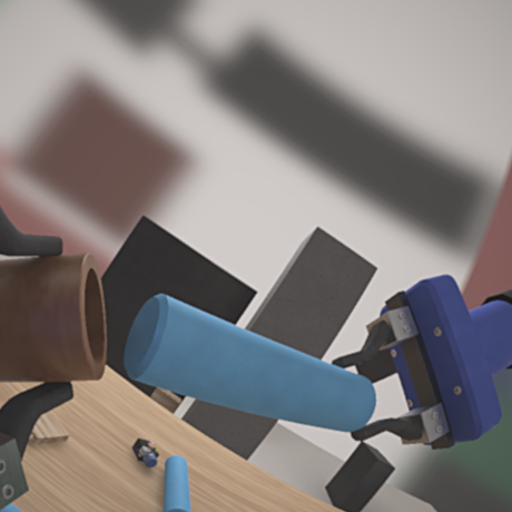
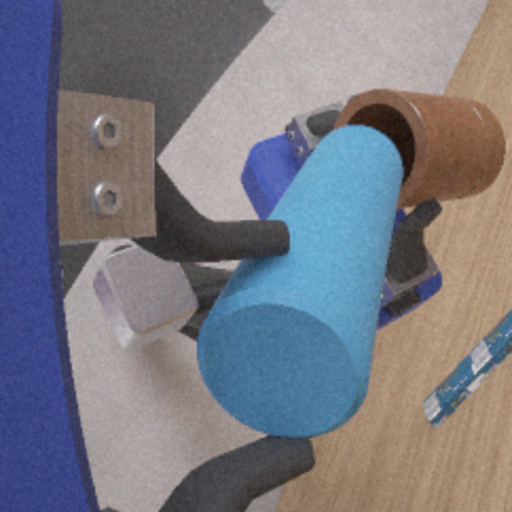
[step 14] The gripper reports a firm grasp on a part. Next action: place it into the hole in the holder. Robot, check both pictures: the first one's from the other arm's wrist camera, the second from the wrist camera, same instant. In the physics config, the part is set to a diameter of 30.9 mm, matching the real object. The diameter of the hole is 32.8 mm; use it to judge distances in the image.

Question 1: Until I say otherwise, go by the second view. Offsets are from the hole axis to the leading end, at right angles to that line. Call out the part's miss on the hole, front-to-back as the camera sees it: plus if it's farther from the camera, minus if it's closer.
-2 mm
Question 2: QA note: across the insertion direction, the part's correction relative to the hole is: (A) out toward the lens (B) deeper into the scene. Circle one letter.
B
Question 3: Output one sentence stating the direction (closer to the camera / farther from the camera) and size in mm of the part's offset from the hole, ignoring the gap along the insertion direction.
The part is 2 mm closer to the camera.
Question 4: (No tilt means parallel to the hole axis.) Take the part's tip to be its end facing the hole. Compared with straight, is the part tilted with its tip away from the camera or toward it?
It's tilted with its tip away from the camera.
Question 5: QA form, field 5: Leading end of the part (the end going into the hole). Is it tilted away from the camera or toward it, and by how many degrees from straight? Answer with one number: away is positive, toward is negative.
30°
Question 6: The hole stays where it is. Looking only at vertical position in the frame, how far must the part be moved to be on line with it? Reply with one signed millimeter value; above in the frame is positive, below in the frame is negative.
+6 mm
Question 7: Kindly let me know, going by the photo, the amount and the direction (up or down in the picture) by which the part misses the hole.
Down, 6 mm
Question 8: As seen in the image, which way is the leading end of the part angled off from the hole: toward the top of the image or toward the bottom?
top
